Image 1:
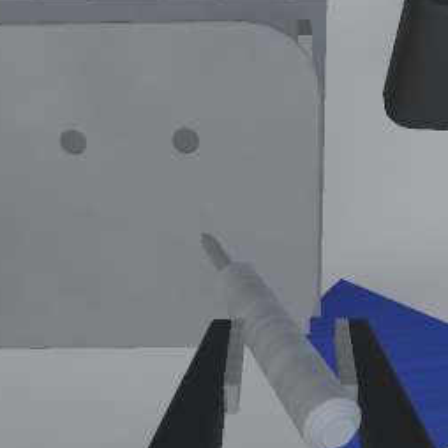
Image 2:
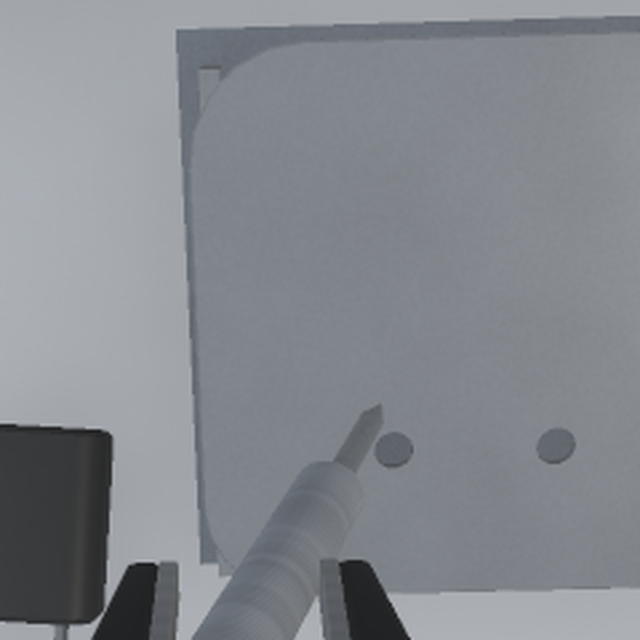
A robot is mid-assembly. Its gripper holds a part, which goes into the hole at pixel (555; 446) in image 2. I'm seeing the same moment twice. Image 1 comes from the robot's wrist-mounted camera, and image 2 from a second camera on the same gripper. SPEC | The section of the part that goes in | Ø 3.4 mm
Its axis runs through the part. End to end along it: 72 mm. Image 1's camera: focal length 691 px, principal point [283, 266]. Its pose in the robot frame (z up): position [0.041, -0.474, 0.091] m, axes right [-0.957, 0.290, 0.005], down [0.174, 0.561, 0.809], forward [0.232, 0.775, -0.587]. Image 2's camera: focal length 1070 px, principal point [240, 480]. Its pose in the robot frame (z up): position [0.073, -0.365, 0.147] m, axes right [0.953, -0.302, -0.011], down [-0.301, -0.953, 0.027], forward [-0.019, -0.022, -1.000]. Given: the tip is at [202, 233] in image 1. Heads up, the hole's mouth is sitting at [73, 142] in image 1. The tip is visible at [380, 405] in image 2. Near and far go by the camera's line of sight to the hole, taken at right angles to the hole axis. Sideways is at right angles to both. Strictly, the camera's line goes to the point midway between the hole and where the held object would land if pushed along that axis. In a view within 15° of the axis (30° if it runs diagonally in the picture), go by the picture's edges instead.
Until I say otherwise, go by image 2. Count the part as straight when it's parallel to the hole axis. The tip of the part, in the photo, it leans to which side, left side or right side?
right
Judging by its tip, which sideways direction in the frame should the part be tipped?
Left
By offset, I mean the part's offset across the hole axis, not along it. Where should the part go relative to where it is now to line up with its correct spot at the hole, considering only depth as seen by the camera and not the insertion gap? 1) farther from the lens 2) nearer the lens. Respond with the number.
1
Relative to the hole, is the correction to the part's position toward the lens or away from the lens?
Away from the lens
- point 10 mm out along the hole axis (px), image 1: [61, 159]
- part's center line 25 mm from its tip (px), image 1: [235, 281]
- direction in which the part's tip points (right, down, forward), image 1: [-0.35, -0.41, 0.84]
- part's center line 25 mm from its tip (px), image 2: [330, 490]
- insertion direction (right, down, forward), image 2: [0.00, -0.39, 0.92]
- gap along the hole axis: 18.8 mm
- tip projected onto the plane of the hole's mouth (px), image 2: [366, 367]
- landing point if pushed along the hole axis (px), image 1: [210, 195]
